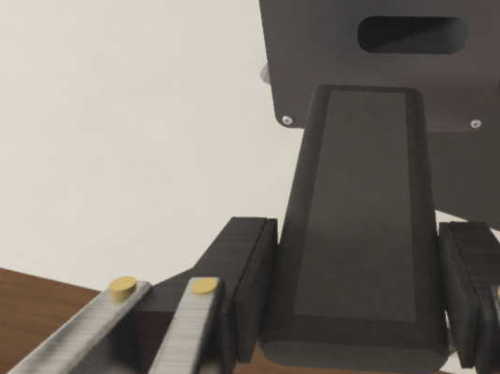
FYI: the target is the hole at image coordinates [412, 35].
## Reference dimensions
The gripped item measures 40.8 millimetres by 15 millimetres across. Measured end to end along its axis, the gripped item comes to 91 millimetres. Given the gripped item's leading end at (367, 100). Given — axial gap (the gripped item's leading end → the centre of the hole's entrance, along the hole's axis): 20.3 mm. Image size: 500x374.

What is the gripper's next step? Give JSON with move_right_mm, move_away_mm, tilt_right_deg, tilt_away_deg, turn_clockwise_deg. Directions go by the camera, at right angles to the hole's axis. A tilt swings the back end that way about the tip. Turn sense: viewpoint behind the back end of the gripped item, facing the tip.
{"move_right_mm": 18.2, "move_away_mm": -13.7, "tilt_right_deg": 2, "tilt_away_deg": 1, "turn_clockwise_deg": 0}
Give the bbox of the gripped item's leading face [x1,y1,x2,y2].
[316, 85, 419, 114]
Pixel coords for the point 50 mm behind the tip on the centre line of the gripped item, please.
(361, 206)
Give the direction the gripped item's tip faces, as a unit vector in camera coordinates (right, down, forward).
[0.06, -0.64, 0.76]
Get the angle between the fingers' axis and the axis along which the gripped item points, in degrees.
24°
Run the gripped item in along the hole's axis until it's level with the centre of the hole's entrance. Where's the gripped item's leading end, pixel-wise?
(367, 69)
